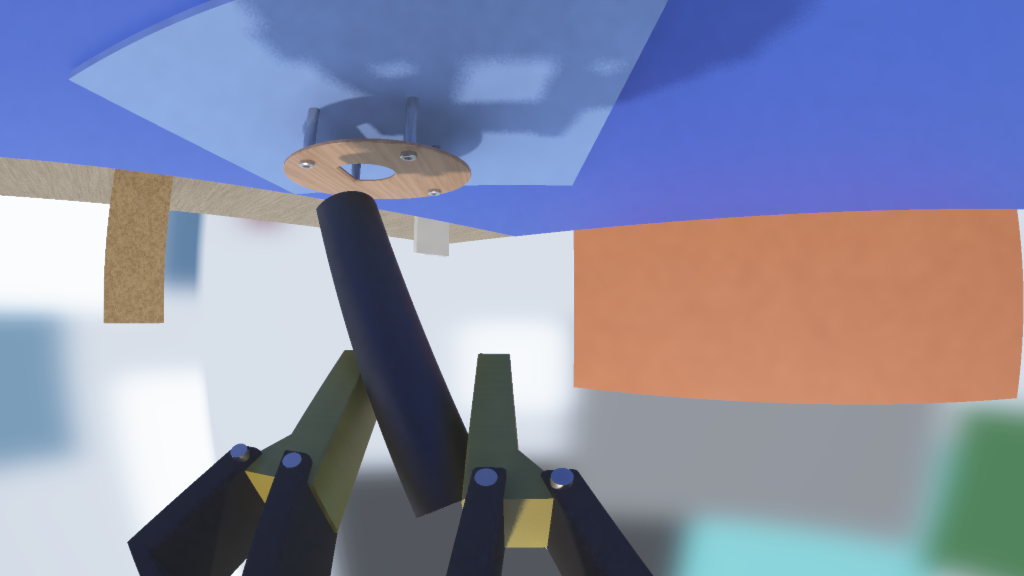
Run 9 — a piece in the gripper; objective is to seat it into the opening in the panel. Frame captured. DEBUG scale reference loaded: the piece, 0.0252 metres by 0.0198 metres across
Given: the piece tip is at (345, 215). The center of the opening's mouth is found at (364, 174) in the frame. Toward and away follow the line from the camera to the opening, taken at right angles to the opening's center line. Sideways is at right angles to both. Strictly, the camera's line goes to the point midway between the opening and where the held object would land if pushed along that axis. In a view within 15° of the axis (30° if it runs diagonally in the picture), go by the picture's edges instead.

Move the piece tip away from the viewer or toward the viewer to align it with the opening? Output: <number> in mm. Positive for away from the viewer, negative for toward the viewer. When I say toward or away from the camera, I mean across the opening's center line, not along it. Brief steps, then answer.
Tip at (345, 215), opening at (364, 174)
Gap along the axis ≈ 23.1 mm
Pushed straight in, it lands at (349, 157)
Its miss has a component of 16.2 px toward the viewer
Scale that way ≈ 0.75 px/mm
Offset = 16.2 / 0.75 = 21.6 mm
Final answer: 21.6

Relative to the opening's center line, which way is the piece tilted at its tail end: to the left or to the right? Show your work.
Tip at (345, 215)
50 mm back along its center line: (381, 332)
If it were straight, that would be at (343, 351)
The difference has a component of 36.9 px to the right
At about 2.9 px/mm, that's 36.9 / 2.9 = 12.7 mm
Its tail end leans asin(12.7 / 50) = 15° that way, so its tip points to the left
Final answer: Right

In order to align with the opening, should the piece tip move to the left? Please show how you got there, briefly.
Tip at (345, 215), opening at (364, 174)
Gap along the axis ≈ 23.1 mm
Pushed straight in, it lands at (349, 157)
Its miss has a component of 16.1 px to the left
Scale that way ≈ 2.4 px/mm
Offset = 16.1 / 2.4 = 6.7 mm
Final answer: No

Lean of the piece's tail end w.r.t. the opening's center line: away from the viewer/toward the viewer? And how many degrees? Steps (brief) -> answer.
If it were straight, the piece would be seen about 79° from end-on
It's seen about 48° from end-on
Its tail end leans 79 - 48 = 31° toward the viewer, so its tip points away from the viewer
Final answer: 31 degrees toward

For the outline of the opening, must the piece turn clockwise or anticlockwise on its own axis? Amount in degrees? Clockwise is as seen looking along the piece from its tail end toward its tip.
0 degrees
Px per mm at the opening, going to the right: 2.3
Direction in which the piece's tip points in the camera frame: [-0.43, -0.81, 0.40]
